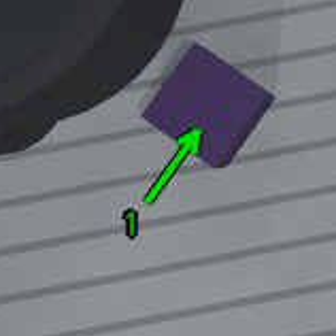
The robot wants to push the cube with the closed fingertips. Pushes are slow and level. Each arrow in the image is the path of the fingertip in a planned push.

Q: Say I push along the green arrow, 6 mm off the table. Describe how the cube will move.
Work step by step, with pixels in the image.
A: The push goes from [148, 200] to [197, 132].
In the image, it goes mostly up.
The center of mass is at [211, 106]. Projected to the push's height, it's at [215, 107].
The push's line passes through the center of mass.
Pushing up, through the center of mass, slides it with almost no turn.
Answer: It slides along with almost no turn.
